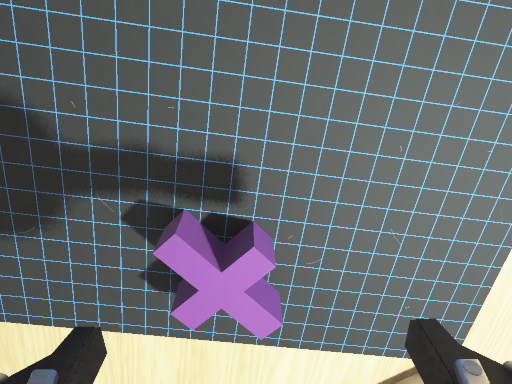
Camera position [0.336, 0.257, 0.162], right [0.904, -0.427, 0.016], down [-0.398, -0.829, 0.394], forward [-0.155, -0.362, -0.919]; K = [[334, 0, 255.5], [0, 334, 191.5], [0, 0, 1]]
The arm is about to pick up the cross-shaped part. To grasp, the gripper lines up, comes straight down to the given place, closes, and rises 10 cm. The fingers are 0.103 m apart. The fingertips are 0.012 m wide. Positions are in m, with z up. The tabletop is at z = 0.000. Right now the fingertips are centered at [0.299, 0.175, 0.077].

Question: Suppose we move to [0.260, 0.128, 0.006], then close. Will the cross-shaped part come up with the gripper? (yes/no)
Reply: no

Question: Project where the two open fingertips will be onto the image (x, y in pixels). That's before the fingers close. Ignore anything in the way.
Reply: [144, 318] and [314, 314]
